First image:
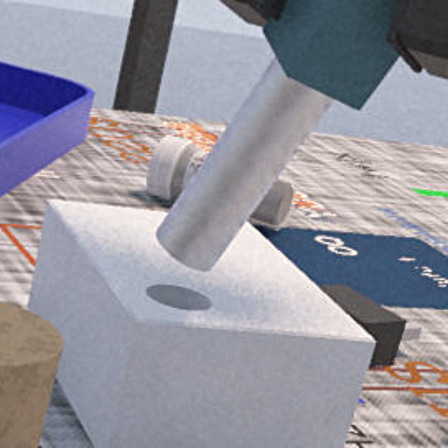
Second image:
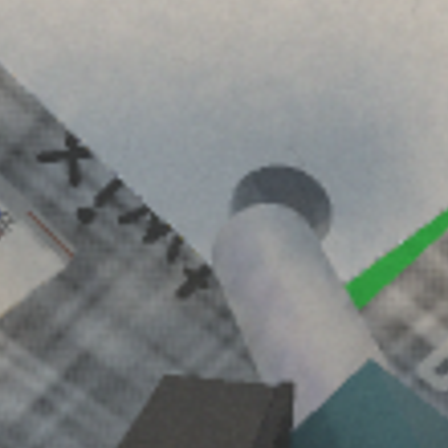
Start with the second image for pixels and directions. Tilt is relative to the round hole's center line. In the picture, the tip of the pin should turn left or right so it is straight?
right

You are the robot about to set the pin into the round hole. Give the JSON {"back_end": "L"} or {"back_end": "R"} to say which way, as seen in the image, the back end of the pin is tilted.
{"back_end": "R"}

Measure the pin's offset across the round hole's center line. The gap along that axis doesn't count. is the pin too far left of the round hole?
yes

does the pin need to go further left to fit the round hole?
no
